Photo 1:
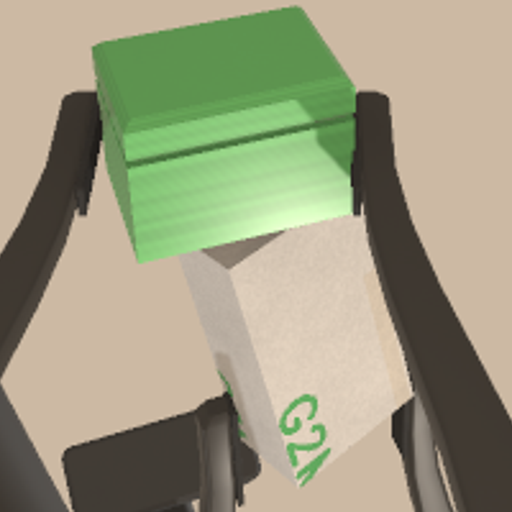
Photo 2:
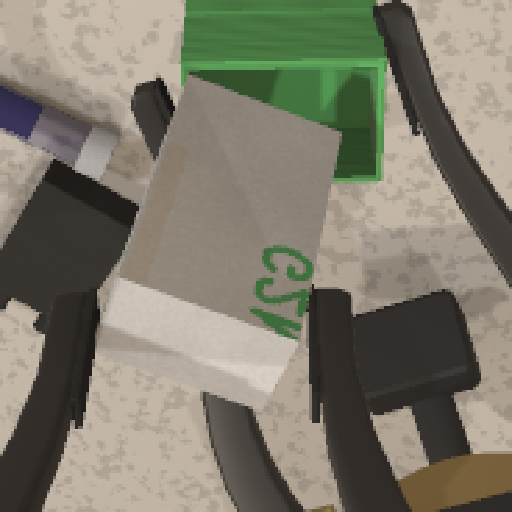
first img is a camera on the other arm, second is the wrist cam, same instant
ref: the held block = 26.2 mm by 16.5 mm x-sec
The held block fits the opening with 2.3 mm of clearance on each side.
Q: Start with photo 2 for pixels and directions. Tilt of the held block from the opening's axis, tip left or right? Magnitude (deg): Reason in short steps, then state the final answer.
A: Tip at (249, 140)
30 mm back along its center line: (214, 266)
If it were straight, that would be at (249, 247)
The difference has a component of 35.3 px left
At about 6.83 px/mm, that's 35.3 / 6.83 = 5.2 mm
Its tail end leans asin(5.2 / 30) = 10° that way, so its tip points right
So: right, 10 degrees
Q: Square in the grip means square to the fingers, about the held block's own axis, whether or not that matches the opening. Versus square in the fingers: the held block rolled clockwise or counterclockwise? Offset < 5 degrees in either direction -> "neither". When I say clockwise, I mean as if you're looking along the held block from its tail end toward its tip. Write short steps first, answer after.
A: Across its tip, its midline runs from (174, 111) to (324, 168)
Square in the fingers, that would run from (171, 133) to (329, 147)
So it's rolled about 20° clockwise
So: clockwise
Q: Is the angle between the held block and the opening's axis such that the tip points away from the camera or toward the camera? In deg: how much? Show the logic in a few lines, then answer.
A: Tip at (249, 140)
30 mm back along its center line: (214, 266)
If it were straight, that would be at (249, 247)
The difference has a component of 20.6 px away from the camera
At about 5.5 px/mm, that's 20.6 / 5.5 = 3.7 mm
Its tail end leans asin(3.7 / 30) = 7° that way, so its tip points toward the camera
So: toward, 7 degrees
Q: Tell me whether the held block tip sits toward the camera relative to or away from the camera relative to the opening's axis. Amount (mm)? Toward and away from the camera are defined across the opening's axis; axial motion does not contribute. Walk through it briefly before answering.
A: Photo 2: tip at (249, 140), opening at (284, 125)
Photo 1: tip at (264, 205), opening at (227, 192)
Let g be the gap along the axis, d the offset away from photo 2's camera, and s the offset to the right in photo 2
s ≈ -5.7 mm
In photo 2 it looks 2.3 mm out along the axis: 0.51 g + 0.86 d + 0.02 s = 2.3
In photo 1 it looks 2.4 mm out along the axis: 0.78 g + 0.61 d + 0.15 s = 2.4
Solving: g = 3.7 mm, d = 0.6 mm
So: away, 0.6 mm
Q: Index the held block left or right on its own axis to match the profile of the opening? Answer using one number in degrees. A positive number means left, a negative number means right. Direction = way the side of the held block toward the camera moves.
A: 21
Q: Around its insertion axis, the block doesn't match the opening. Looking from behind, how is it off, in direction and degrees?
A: Clockwise by 21°
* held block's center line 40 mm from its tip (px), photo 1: (319, 391)
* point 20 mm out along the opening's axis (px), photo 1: (233, 288)
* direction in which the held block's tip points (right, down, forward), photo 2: [0.15, -0.67, 0.72]
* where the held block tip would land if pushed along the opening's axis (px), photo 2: (249, 128)
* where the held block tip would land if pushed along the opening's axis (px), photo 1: (263, 186)
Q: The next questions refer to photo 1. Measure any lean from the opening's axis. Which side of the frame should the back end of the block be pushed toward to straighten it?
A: Left
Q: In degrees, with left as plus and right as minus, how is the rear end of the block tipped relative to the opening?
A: -11°
